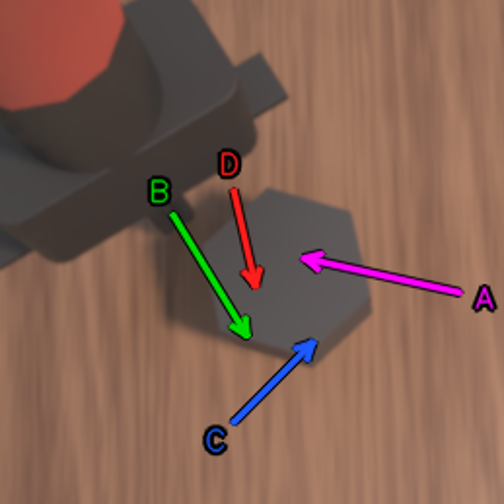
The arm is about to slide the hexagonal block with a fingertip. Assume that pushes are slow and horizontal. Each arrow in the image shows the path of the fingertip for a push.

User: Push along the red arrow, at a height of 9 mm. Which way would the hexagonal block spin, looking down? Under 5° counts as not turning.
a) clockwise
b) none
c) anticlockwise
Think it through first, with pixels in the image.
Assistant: The push goes from (233, 190) to (255, 285).
In the image, it goes mostly down.
The center of mass is at (290, 280). Projected to the push's height, it's at (293, 286).
The push's line passes left of the center of mass.
Pushing down, left of the center of mass, turns it counterclockwise.
Answer: c
